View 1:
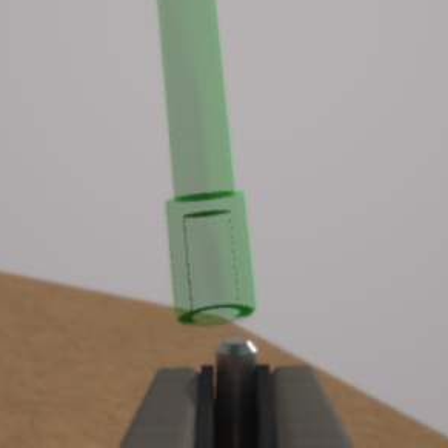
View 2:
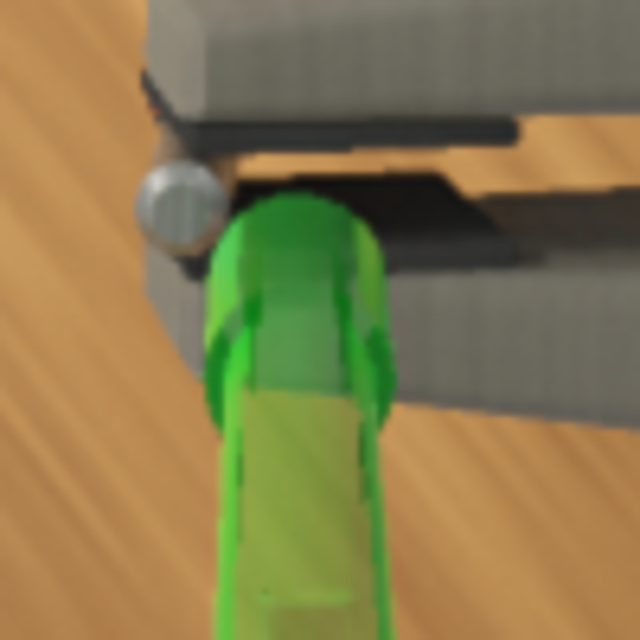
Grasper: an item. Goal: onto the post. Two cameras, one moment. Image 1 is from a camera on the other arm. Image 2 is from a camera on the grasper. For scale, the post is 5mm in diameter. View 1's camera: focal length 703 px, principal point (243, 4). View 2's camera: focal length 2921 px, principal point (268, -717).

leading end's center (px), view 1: (216, 314)
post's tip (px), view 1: (236, 340)
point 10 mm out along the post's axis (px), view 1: (236, 253)
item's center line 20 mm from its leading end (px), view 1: (199, 135)
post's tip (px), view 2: (180, 213)
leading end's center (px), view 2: (297, 280)
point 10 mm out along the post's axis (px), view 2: (166, 259)
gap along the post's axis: 4.3 mm
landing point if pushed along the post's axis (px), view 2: (299, 260)
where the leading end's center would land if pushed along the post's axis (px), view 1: (215, 356)
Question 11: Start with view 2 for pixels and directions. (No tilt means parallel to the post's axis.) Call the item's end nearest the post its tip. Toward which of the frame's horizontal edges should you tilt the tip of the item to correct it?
Toward the bottom edge
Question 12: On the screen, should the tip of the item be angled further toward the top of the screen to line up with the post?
No
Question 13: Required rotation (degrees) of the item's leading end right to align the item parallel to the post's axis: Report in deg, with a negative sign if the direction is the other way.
2.0
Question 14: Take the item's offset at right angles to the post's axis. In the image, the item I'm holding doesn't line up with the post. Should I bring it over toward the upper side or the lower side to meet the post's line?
upper
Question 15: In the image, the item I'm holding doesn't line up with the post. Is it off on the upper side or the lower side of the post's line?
lower
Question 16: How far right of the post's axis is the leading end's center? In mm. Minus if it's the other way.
6.4
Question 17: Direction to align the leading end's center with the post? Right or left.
left
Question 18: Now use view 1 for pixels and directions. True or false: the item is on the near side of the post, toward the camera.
True
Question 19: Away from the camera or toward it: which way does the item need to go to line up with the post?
away
